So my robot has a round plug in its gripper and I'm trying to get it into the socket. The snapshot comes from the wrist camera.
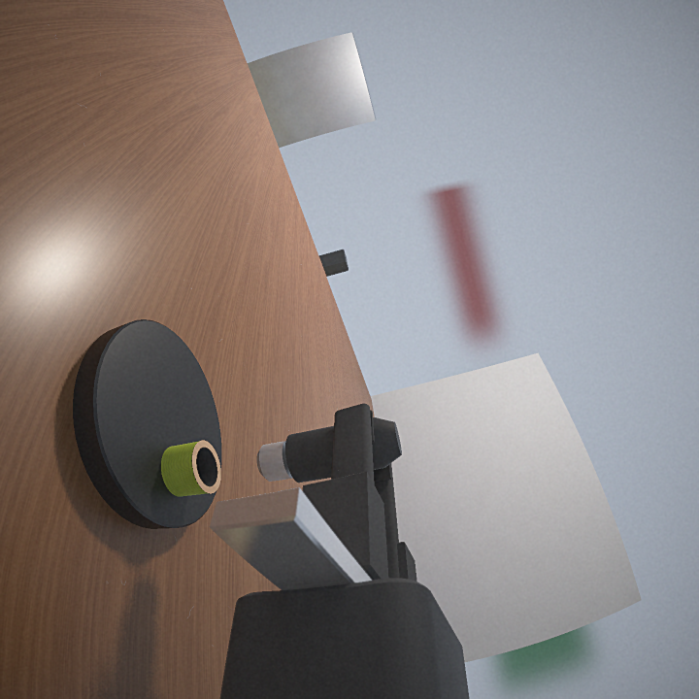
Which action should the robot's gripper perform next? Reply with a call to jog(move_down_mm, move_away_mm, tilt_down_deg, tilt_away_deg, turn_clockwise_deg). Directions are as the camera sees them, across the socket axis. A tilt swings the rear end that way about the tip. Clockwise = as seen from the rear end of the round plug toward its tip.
jog(-2.3, -11.7, -1, 2, 0)
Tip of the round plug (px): (262, 463)
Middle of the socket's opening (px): (207, 466)
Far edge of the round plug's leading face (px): (267, 462)
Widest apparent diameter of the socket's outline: 40 px
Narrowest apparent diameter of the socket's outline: 20 px
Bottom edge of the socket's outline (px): (211, 486)
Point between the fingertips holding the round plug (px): (364, 434)
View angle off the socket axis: 59°
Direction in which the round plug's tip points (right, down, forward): [-0.96, 0.23, 0.15]
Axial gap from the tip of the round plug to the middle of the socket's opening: 18.5 mm
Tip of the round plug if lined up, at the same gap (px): (249, 459)
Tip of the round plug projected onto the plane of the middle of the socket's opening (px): (222, 470)
